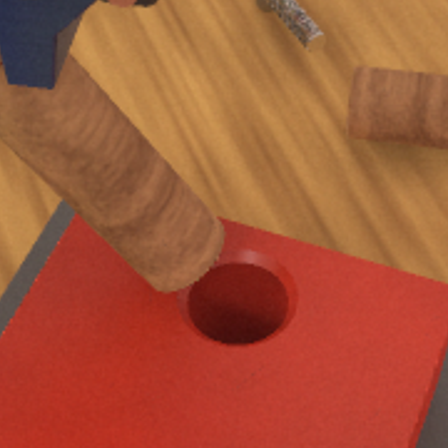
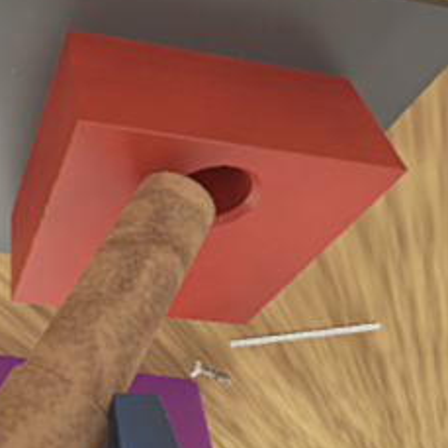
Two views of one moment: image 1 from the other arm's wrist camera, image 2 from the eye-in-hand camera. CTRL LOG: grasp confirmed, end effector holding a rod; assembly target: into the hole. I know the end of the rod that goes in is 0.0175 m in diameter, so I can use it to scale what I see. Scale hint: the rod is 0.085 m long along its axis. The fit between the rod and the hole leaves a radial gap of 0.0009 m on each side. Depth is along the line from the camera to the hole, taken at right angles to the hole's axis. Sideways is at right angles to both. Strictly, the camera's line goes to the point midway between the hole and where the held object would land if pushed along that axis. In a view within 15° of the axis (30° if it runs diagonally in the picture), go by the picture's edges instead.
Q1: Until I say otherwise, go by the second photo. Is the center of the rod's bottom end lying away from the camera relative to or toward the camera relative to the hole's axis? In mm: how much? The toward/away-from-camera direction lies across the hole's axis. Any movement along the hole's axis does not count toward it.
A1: Toward, 8.2 mm

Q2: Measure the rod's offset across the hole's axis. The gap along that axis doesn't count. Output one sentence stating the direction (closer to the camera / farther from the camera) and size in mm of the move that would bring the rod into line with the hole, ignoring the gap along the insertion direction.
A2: Move it 8.2 mm farther from the camera.

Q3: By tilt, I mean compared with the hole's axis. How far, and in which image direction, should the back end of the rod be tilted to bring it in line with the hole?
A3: 30° to the right

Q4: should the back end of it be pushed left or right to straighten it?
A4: right

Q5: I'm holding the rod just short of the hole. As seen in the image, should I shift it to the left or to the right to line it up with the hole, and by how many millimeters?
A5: To the right, 7.5 mm
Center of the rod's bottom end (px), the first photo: (188, 256)
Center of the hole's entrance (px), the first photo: (237, 297)
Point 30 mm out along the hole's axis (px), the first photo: (234, 186)
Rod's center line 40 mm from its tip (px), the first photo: (45, 106)
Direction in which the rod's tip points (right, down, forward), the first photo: [0.54, 0.50, 0.68]
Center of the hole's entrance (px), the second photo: (211, 198)
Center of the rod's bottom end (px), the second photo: (177, 200)
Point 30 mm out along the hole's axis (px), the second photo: (247, 312)
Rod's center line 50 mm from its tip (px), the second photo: (70, 384)
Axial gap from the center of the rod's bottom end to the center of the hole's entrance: 4.4 mm
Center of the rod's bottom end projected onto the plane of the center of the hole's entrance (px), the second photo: (173, 186)
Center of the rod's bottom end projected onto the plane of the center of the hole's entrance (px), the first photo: (190, 271)

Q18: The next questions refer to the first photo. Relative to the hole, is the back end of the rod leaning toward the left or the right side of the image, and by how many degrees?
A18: Toward the left side, 32 degrees

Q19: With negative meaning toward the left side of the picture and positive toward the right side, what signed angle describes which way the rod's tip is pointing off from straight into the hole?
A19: +32°
